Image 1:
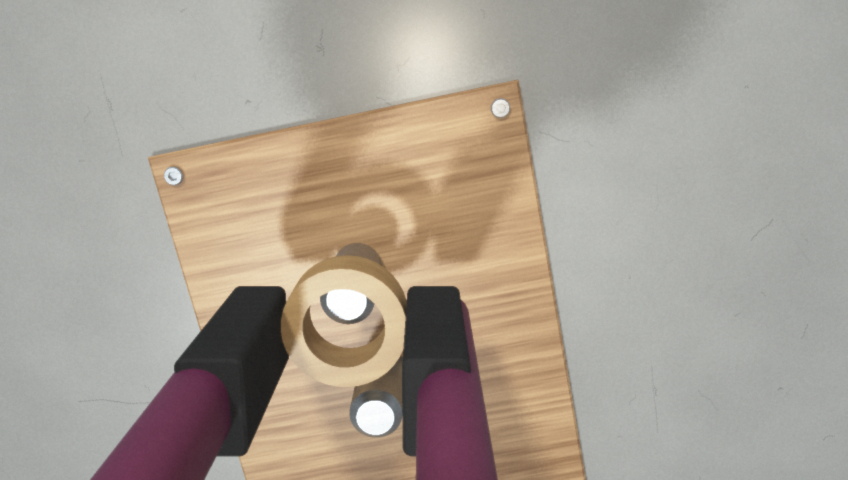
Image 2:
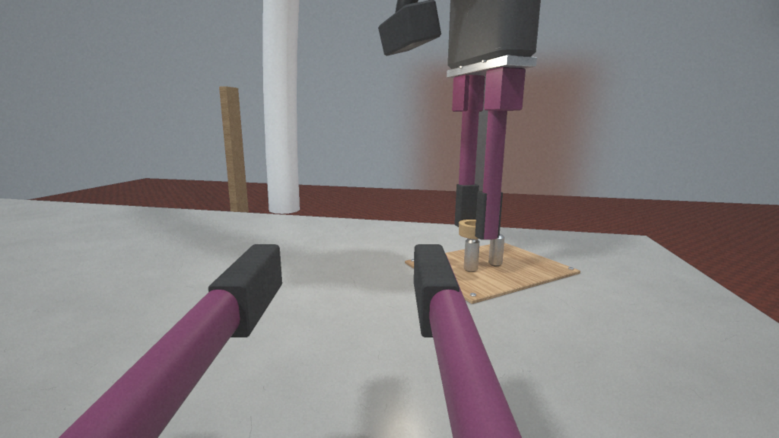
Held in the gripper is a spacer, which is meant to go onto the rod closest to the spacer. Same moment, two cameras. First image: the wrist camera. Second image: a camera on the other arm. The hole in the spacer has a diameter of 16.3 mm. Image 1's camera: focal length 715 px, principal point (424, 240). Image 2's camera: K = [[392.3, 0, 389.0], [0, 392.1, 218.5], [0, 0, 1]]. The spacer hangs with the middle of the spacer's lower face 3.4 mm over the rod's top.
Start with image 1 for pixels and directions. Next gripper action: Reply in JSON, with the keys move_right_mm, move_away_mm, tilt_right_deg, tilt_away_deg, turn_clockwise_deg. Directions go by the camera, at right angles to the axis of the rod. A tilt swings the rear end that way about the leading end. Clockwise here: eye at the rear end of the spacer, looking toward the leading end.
{"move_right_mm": -1.1, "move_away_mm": -0.9, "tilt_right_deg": 0, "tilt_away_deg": 0, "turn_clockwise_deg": 0}
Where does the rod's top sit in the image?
(346, 301)
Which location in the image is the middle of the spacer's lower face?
(348, 311)
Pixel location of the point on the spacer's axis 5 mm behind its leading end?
(346, 320)
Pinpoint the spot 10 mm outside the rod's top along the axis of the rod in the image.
(341, 317)
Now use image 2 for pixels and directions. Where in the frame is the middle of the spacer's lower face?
(473, 234)
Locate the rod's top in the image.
(472, 239)
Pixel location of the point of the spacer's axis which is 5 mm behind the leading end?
(473, 229)
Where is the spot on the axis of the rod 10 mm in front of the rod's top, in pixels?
(473, 227)
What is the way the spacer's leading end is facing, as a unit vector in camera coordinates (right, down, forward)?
[-0.01, 0.97, 0.25]
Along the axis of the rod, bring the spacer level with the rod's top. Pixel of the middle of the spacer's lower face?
(473, 238)
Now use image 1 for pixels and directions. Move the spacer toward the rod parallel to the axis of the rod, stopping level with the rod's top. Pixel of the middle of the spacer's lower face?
(350, 306)
